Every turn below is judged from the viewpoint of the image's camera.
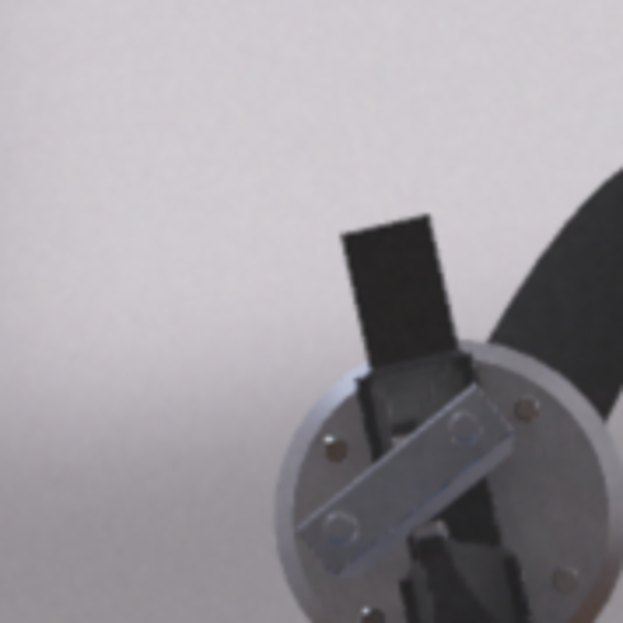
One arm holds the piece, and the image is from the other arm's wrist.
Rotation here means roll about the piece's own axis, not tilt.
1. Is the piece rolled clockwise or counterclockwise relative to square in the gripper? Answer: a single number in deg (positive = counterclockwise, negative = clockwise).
27
